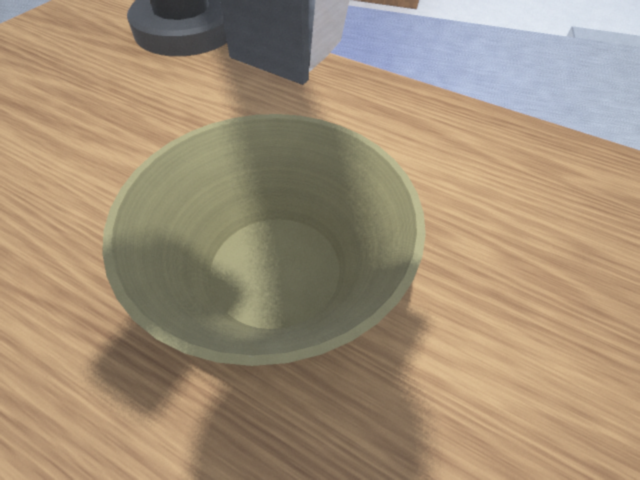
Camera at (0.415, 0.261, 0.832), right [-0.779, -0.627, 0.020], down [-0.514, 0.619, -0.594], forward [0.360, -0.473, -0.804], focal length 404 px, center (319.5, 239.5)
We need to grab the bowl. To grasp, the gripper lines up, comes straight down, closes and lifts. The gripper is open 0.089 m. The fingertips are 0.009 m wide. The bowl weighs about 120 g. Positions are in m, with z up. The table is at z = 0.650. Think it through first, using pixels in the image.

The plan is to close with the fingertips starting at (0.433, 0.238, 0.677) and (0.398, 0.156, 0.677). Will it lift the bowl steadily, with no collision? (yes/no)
Open fingertips: (312, 434) and (503, 326)
Their height above the table: 0.027 m
Way in: clear.
Between the pads: nothing. They close 0.012 m to the side of it.
Answer: no
